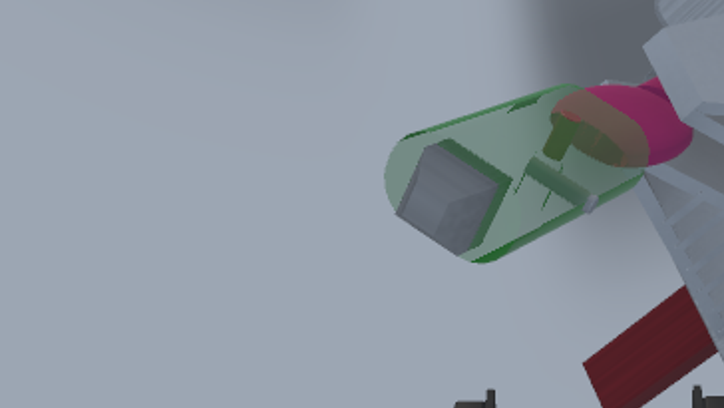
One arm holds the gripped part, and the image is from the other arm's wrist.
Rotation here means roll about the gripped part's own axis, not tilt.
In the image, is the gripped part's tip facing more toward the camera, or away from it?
Toward
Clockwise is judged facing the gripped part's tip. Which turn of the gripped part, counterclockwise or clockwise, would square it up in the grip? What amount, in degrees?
Clockwise, 21°
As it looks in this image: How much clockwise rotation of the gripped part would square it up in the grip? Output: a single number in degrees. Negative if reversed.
21
